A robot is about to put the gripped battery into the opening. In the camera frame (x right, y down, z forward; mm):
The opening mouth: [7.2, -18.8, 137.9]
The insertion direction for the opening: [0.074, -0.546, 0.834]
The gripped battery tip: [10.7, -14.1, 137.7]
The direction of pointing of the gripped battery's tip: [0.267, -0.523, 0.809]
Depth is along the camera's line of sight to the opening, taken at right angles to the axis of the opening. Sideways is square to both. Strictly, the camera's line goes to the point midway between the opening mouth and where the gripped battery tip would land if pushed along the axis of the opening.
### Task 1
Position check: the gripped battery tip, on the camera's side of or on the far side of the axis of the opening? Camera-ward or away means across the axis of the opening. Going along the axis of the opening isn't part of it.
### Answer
Far side

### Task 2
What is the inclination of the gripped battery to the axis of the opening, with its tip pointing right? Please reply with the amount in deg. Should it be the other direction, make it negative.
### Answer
11

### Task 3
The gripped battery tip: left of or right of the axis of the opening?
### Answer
Right
